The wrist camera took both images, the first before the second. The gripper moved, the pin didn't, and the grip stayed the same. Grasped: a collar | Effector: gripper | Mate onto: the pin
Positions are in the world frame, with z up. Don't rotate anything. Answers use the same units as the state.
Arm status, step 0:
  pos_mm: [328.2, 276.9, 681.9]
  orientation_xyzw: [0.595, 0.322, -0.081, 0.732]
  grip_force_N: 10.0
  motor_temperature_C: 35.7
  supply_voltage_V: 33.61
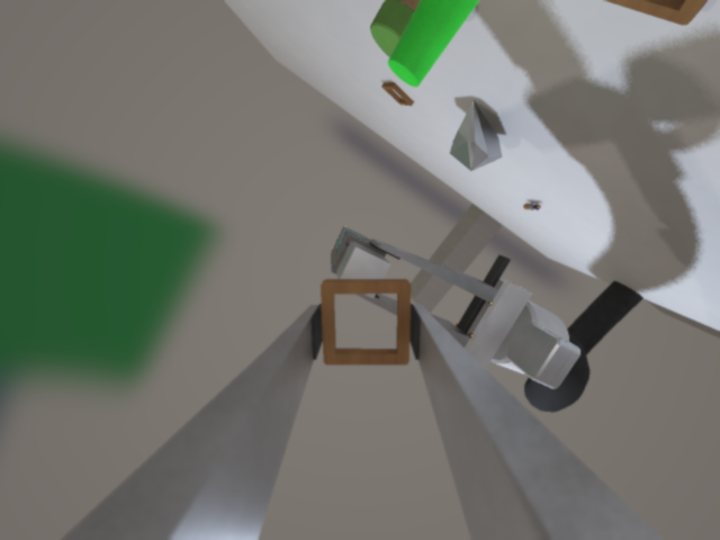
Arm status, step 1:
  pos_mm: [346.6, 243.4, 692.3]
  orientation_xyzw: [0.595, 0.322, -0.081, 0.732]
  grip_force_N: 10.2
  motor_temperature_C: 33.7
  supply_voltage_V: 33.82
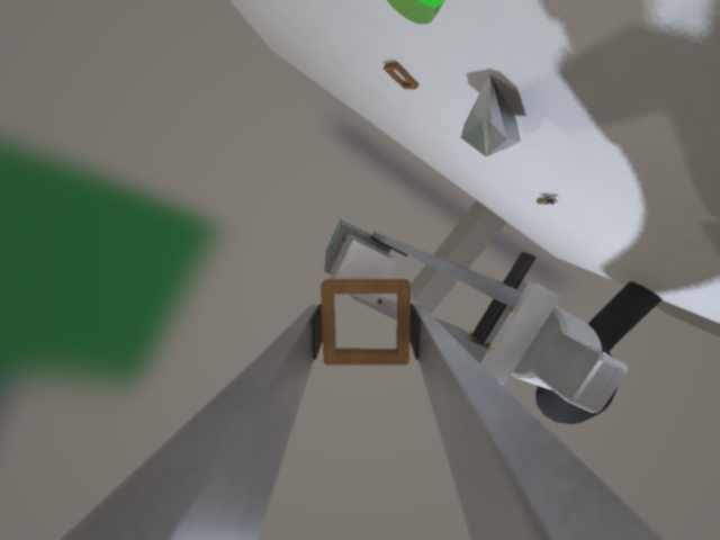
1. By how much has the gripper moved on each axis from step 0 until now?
[18.4, -33.5, 10.4]
